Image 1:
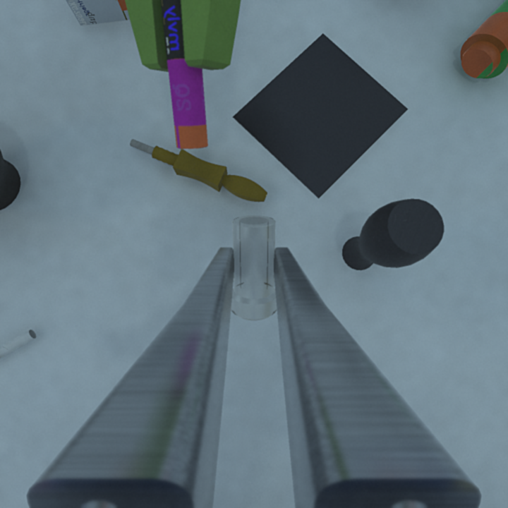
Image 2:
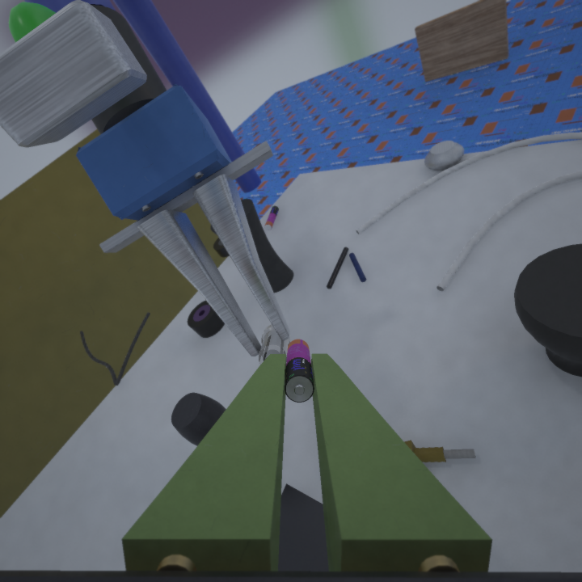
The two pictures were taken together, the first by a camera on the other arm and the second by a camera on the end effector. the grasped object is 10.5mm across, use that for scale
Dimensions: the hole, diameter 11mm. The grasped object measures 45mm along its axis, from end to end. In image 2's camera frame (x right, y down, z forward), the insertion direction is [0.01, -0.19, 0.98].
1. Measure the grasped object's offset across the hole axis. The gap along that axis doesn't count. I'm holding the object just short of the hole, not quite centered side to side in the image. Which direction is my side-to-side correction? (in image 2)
Leftward.
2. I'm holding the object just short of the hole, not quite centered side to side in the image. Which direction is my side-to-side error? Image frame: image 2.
Rightward.
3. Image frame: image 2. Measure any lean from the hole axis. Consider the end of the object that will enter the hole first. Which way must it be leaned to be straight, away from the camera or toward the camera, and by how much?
Toward the camera, 3°
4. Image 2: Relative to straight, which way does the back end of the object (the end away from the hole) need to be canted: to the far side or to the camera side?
Far side
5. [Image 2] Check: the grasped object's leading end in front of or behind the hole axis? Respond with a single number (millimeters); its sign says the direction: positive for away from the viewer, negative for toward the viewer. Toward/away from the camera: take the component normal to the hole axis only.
-17.5
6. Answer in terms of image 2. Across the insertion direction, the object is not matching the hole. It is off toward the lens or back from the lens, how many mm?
Toward the lens, 17.5 mm.
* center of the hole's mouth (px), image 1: (254, 220)
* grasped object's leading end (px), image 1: (192, 147)
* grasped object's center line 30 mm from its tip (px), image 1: (183, 45)
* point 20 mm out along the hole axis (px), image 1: (254, 166)
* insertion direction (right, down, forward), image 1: [0.00, 0.94, 0.35]
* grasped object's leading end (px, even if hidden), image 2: (298, 349)
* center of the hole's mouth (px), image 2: (272, 358)
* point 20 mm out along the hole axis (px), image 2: (269, 373)
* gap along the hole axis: 27.2 mm
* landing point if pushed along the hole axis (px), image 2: (297, 331)
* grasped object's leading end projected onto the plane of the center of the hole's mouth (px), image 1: (196, 225)
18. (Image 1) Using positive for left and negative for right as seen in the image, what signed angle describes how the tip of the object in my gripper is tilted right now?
-2°
